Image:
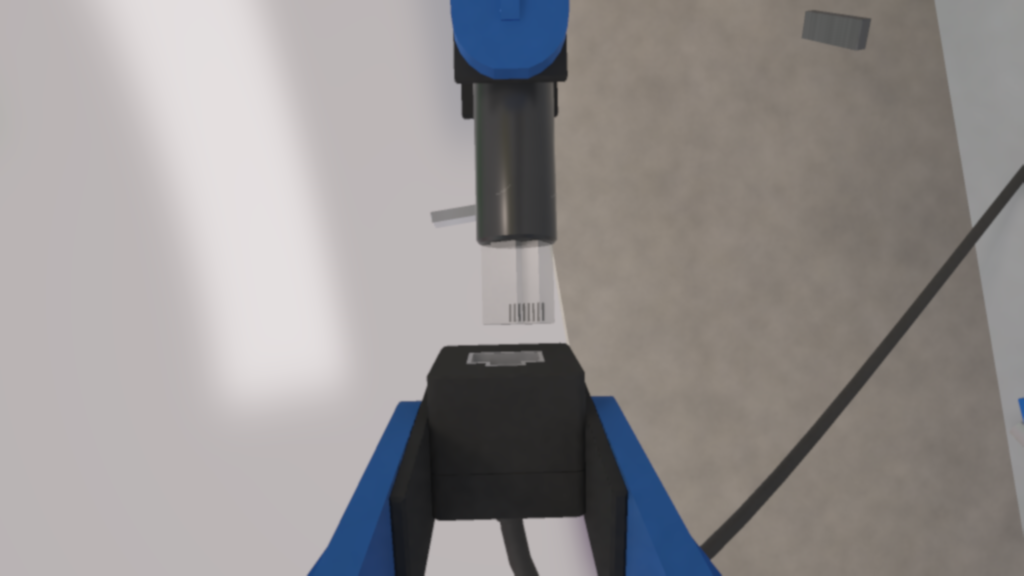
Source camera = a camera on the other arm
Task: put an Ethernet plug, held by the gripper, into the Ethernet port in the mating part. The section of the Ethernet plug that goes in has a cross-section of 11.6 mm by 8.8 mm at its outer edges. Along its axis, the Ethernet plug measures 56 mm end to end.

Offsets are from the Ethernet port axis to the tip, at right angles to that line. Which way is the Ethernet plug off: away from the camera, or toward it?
away

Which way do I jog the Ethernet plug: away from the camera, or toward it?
toward

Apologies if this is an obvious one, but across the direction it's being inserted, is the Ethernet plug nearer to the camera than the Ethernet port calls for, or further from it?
further

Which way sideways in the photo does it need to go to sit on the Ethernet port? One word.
left

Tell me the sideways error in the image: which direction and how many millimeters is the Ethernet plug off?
Right, 2.6 mm

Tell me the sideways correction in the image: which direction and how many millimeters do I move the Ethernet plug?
Left, 2.6 mm

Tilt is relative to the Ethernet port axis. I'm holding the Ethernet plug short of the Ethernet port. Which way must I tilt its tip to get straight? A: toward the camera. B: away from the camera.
B

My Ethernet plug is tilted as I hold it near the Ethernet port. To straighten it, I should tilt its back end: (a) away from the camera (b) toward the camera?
b

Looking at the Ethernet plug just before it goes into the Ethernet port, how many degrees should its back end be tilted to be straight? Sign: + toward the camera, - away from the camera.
+9°
